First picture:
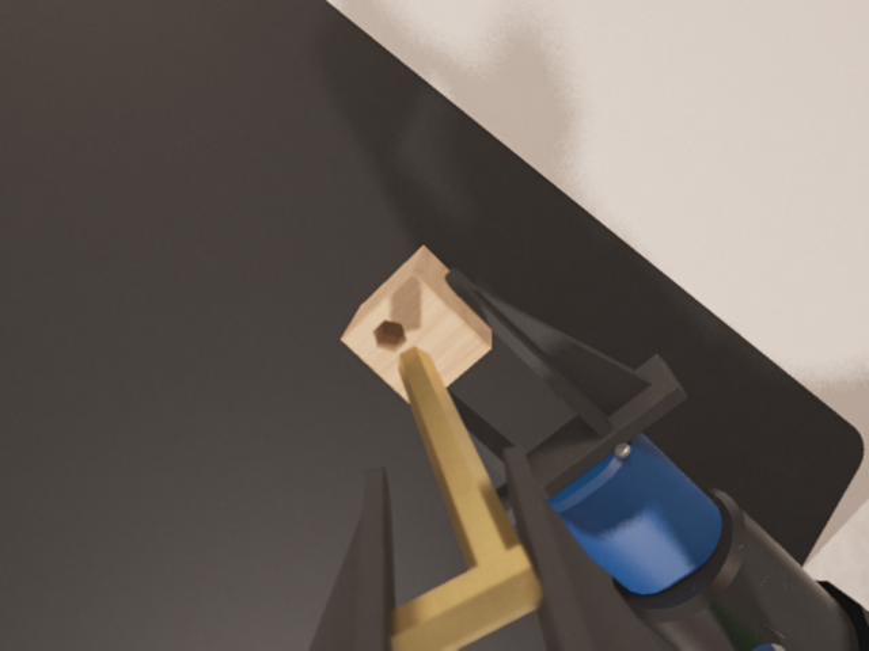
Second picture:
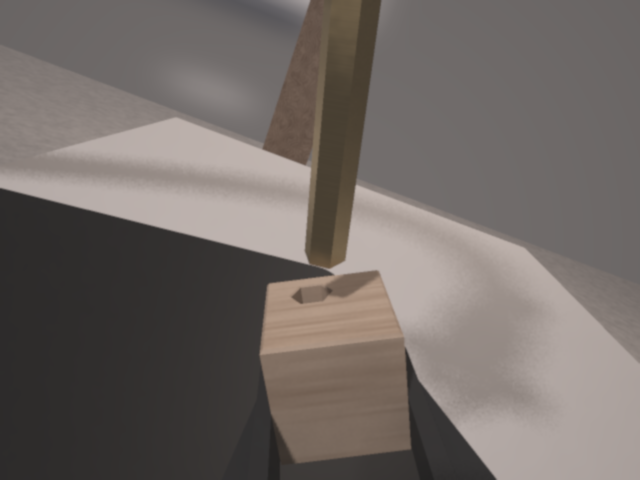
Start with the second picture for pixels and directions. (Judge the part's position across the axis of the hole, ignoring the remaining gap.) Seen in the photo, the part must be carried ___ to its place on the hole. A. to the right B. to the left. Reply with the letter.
B
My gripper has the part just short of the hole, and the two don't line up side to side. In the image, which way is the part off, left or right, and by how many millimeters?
Right, 4.1 mm
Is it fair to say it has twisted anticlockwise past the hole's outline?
No
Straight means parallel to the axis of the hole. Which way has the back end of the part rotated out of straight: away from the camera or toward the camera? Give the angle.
Toward the camera, 13°
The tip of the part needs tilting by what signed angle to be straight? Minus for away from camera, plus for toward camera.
+13°
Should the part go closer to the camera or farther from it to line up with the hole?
Farther
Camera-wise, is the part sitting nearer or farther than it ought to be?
nearer
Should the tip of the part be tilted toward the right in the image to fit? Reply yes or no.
yes
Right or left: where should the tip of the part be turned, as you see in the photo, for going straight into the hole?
right
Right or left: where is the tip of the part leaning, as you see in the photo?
left
